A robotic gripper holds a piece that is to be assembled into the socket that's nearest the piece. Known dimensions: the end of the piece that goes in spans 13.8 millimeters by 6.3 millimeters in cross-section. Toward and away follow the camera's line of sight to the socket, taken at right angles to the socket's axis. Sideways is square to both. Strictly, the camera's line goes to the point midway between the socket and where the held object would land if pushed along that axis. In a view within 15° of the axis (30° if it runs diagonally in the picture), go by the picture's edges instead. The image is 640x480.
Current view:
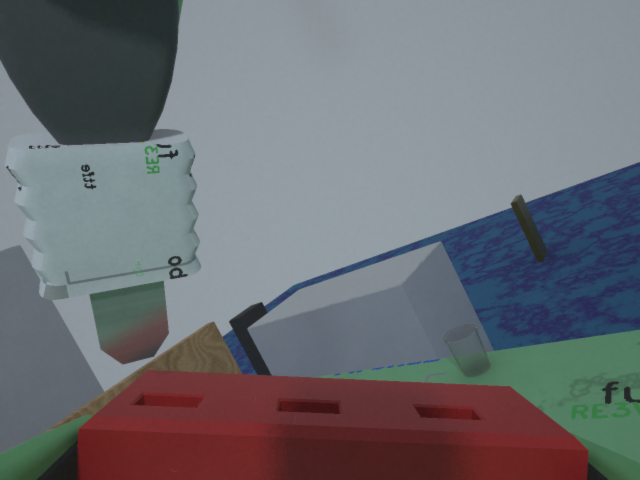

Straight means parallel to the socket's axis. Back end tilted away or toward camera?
toward

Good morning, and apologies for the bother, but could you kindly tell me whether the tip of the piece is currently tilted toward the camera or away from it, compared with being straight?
Away

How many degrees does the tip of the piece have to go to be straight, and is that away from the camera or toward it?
27°, toward the camera

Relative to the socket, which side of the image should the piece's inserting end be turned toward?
Left

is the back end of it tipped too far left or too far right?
left

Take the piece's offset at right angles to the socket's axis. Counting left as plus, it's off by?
7.2 mm

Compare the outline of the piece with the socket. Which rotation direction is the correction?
Clockwise
